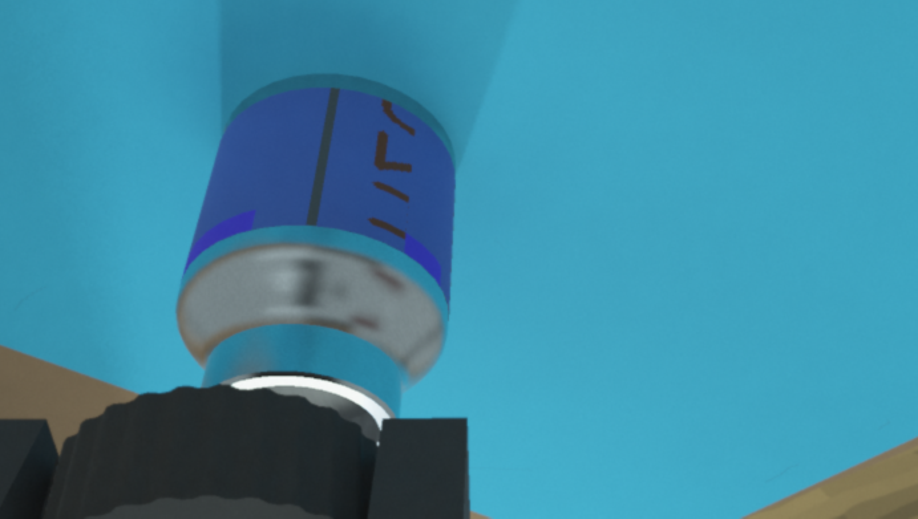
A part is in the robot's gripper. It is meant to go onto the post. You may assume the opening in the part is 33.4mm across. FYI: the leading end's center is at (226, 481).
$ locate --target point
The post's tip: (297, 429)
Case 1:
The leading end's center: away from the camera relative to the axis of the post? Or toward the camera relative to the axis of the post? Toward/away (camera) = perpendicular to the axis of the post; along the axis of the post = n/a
toward
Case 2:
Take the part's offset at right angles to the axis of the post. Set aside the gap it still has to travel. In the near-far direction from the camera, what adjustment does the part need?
Move it farther from the camera.
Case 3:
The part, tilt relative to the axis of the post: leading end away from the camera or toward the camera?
away
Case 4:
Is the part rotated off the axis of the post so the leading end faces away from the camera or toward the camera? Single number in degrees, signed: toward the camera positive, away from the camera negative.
-6
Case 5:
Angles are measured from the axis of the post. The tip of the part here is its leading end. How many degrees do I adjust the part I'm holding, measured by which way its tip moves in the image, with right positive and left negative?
4°
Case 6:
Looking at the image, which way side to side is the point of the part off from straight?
Left
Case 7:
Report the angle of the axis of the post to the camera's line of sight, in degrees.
61°
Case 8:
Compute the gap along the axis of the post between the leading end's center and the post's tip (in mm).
24.6 mm
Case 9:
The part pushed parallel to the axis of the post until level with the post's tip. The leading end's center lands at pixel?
(260, 312)
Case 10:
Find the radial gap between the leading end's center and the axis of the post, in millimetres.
31.0 mm
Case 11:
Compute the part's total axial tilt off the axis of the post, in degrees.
7°
